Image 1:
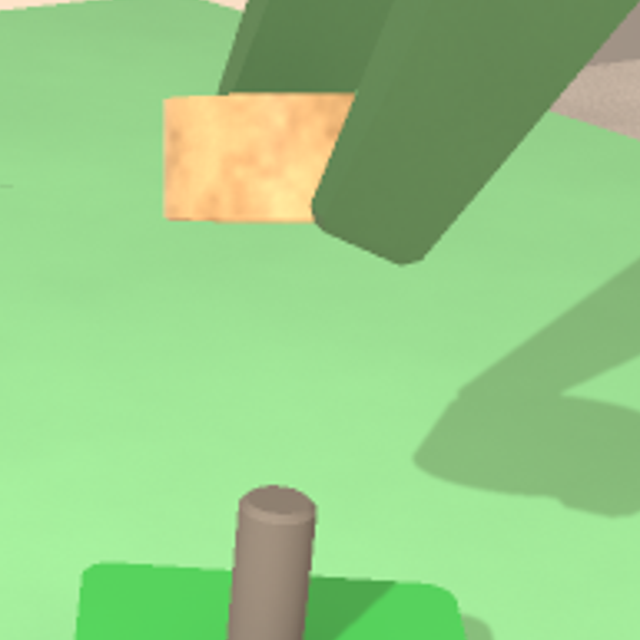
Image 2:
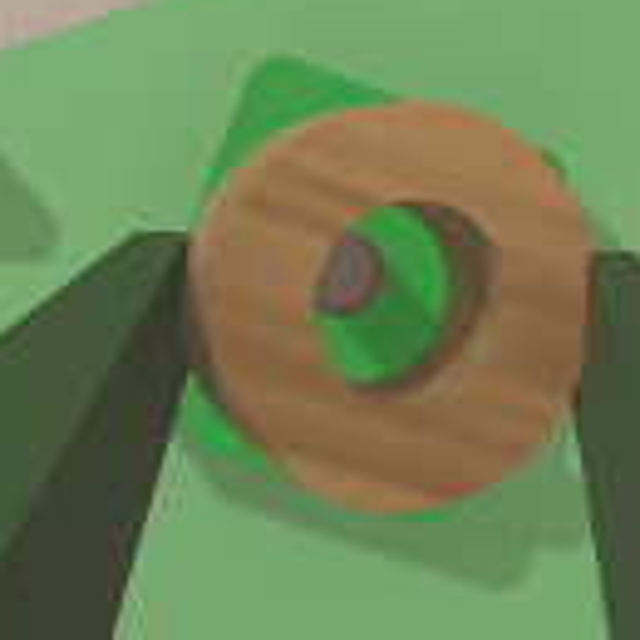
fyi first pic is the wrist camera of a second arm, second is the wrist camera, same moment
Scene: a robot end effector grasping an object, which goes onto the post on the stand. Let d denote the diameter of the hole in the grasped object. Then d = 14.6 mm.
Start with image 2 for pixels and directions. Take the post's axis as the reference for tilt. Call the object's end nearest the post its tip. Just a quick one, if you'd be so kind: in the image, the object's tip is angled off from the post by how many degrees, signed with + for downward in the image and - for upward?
-2°
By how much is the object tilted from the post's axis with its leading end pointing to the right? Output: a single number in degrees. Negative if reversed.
-18
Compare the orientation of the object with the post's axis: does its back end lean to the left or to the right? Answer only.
Right
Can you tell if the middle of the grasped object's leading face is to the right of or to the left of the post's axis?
Right
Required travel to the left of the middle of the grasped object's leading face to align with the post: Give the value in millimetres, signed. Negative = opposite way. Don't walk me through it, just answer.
3
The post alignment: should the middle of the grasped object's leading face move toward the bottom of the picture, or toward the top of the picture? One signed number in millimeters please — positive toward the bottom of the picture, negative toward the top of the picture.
0
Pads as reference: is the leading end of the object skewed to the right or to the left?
Left
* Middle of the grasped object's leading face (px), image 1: (298, 219)
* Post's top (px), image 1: (278, 499)
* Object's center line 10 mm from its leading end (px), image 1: (298, 127)
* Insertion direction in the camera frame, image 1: [-0.06, 0.92, 0.39]
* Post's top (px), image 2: (339, 274)
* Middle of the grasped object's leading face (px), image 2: (361, 289)
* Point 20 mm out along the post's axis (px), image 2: (330, 279)
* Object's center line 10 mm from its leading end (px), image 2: (400, 299)
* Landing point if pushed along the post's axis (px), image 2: (368, 278)
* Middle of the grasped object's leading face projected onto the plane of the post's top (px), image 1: (272, 487)
